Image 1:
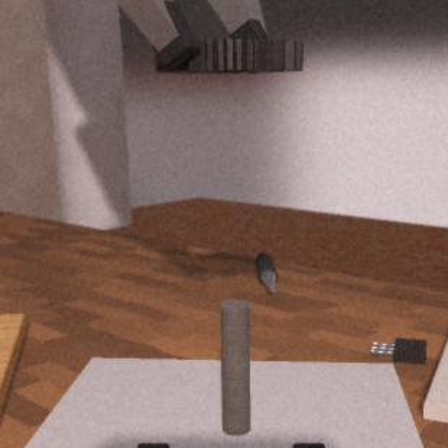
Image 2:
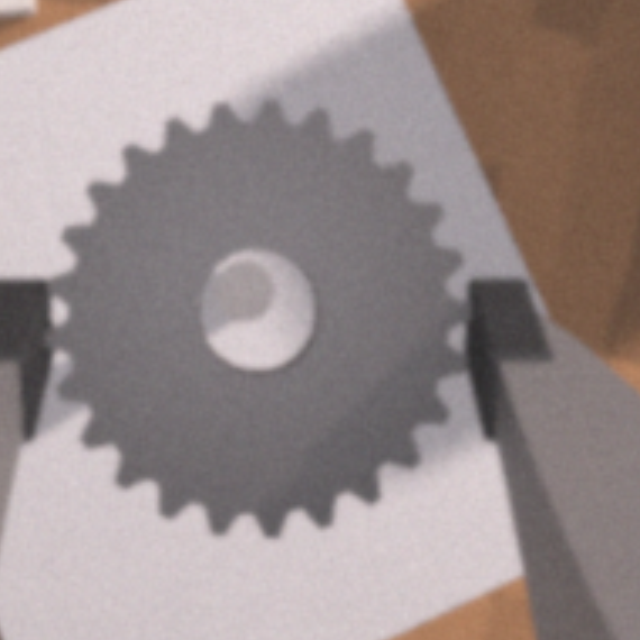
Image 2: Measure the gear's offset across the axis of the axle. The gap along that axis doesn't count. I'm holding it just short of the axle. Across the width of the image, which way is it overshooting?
To the right.

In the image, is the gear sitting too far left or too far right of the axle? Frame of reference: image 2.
Right
